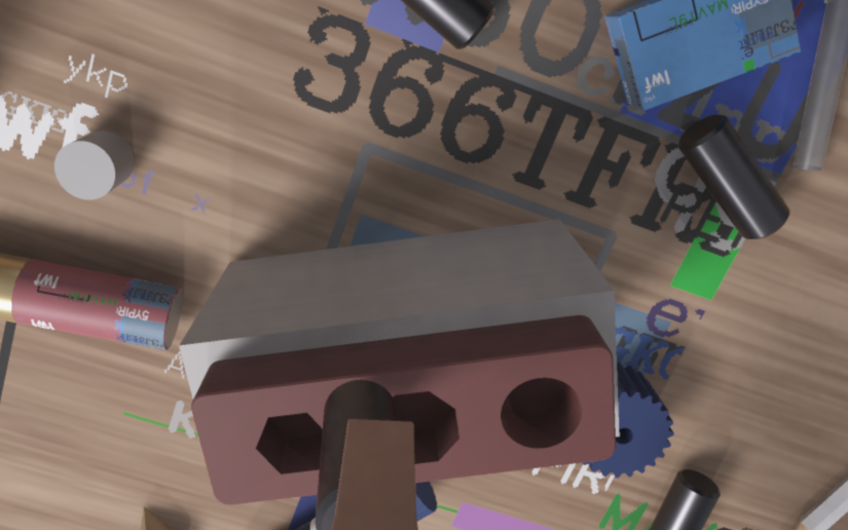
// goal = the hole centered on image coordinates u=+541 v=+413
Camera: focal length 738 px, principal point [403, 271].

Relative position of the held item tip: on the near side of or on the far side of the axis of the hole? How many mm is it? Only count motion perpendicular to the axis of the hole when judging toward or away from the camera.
13 mm to the near side
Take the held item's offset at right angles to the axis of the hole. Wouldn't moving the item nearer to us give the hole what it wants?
No
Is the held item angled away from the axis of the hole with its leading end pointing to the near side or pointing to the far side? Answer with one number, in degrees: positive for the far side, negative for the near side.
1
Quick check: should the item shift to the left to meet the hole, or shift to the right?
It should shift to the right.
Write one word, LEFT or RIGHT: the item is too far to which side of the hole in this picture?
LEFT
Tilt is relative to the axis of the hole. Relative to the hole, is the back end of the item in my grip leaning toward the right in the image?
Yes
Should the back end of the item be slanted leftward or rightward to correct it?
It should be slanted leftward.
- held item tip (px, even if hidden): [360, 409]
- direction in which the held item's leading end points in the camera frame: [-0.06, -0.33, 0.94]
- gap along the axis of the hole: 8 mm
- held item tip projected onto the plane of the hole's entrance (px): [361, 392]
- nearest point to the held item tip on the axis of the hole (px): [547, 431]
